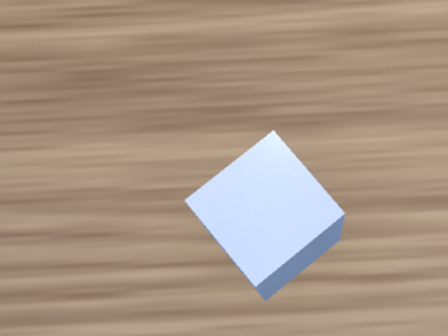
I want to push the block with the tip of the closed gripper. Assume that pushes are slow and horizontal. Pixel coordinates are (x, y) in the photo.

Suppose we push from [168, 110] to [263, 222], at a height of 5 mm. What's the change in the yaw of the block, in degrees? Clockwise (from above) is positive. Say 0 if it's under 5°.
0
